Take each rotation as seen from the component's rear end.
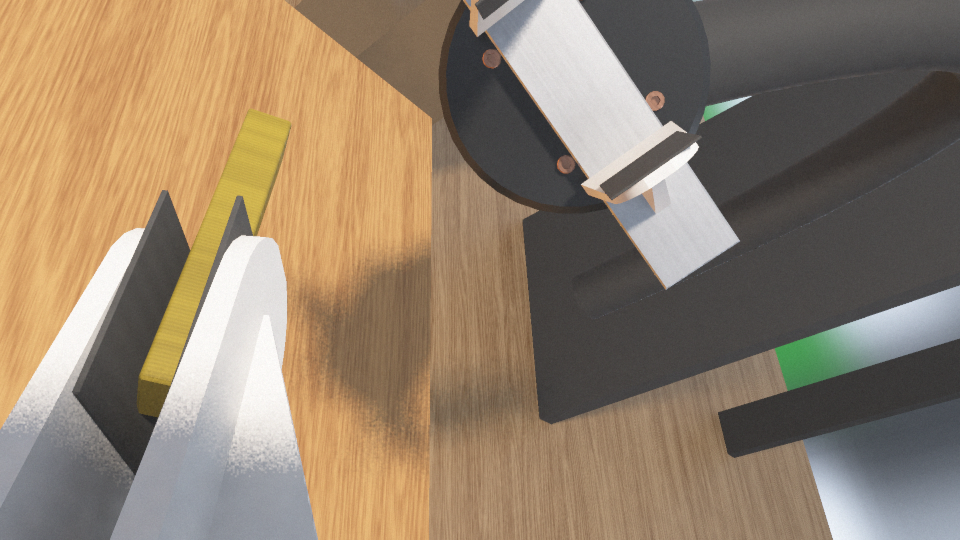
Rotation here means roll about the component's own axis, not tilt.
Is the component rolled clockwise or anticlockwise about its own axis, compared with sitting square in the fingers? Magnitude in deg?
Clockwise, 18 degrees
